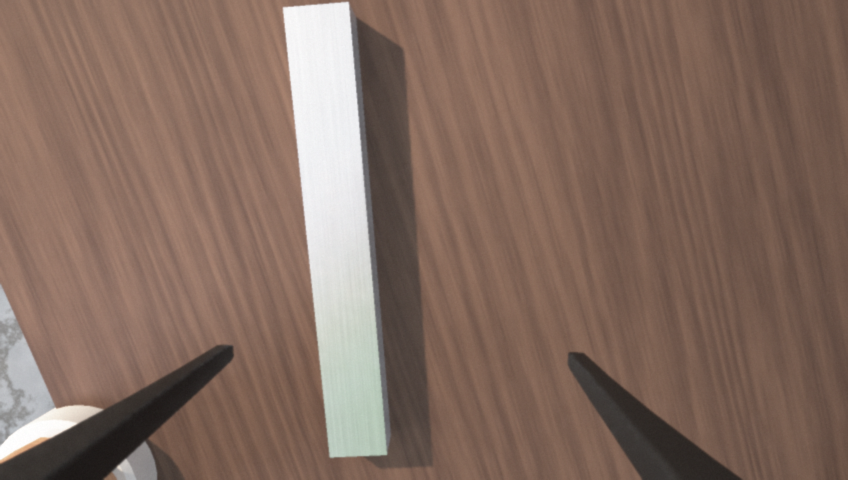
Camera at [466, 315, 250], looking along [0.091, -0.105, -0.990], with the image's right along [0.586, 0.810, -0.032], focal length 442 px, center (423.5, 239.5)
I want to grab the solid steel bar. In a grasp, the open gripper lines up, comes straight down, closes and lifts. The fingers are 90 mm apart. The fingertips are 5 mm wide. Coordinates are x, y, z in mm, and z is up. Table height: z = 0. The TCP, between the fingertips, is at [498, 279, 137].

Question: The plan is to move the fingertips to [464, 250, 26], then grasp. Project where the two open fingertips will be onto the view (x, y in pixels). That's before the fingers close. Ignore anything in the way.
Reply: [248, 249] and [421, 252]

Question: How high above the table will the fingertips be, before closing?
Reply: 26 mm

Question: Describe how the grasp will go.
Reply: The fingers miss it, and close on air.
